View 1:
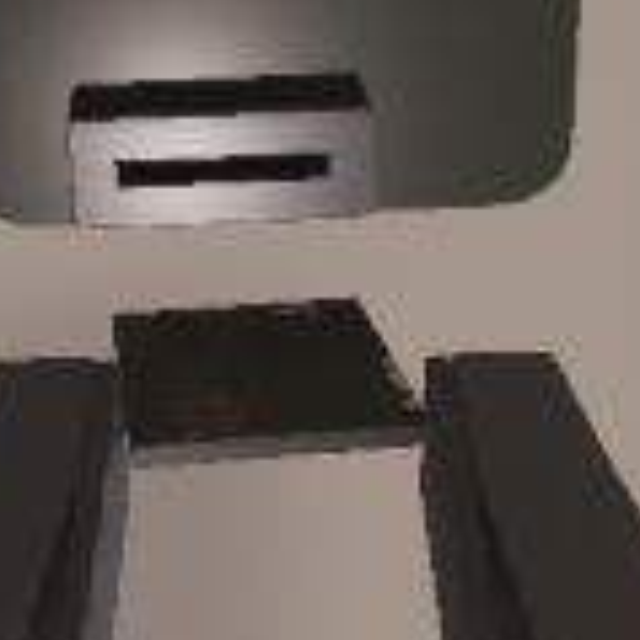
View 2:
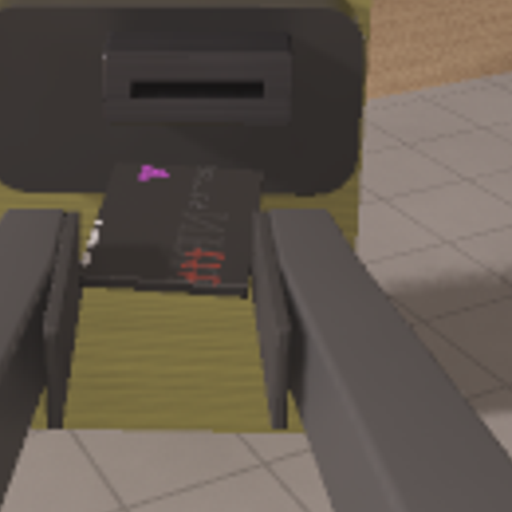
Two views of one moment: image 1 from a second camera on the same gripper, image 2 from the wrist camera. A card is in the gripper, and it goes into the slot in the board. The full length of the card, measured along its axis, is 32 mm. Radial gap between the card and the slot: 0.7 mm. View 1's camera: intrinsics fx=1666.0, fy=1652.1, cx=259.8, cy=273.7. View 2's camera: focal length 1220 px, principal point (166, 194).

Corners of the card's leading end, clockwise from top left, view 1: (111, 313), (356, 296), (356, 316), (112, 333)
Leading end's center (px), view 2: (189, 171)
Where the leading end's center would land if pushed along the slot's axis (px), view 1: (222, 172)
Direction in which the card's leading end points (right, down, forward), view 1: [-0.13, -0.31, 0.94]
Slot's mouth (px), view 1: (222, 170)
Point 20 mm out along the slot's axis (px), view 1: (228, 235)
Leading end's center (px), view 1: (235, 314)

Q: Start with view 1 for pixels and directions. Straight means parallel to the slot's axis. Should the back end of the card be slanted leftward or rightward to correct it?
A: It should be slanted leftward.

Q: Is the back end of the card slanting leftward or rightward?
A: It slants rightward.
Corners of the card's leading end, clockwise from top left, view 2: (116, 161), (264, 170), (264, 181), (116, 172)

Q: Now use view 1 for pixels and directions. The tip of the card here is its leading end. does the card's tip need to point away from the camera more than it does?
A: no

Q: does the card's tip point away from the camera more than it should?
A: yes

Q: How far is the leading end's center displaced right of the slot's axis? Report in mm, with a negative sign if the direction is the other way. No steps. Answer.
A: 0.0
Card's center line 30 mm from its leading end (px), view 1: (280, 436)
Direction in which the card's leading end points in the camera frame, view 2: [0.14, -0.52, 0.84]
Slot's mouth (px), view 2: (197, 89)
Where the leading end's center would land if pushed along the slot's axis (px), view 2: (197, 88)
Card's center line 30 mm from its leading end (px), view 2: (163, 278)
